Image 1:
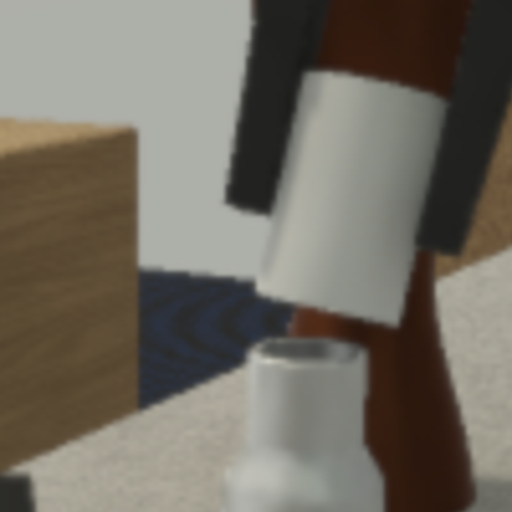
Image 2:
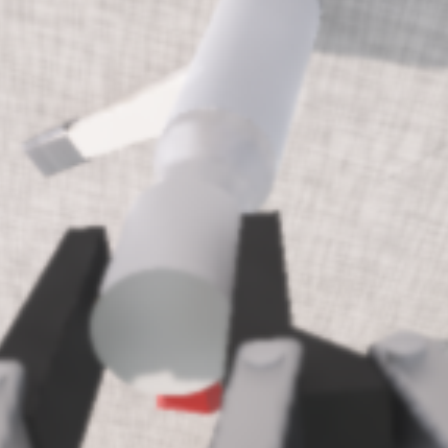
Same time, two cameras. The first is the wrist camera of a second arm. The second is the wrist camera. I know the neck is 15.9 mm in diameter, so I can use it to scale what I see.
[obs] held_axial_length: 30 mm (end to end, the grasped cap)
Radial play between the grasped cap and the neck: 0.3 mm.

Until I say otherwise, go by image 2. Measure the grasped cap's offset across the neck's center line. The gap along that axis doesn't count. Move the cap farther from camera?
Yes
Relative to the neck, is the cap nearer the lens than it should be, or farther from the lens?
Nearer
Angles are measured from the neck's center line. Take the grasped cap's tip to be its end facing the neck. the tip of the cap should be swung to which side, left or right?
right
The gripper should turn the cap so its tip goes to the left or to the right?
So the tip goes to the right.
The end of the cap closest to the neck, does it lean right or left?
It leans left.
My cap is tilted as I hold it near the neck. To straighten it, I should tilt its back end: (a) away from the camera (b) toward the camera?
a
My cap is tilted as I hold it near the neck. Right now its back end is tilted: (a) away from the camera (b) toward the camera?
b
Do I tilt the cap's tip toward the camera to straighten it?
Yes.
